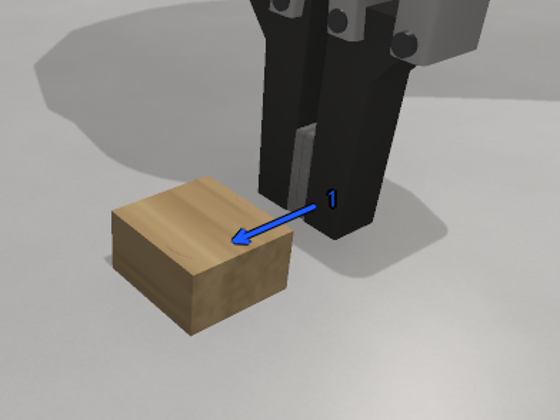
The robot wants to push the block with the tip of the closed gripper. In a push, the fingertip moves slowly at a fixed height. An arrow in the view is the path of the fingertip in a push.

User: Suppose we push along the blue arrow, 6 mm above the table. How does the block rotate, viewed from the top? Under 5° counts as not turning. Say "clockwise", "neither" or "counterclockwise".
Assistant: neither
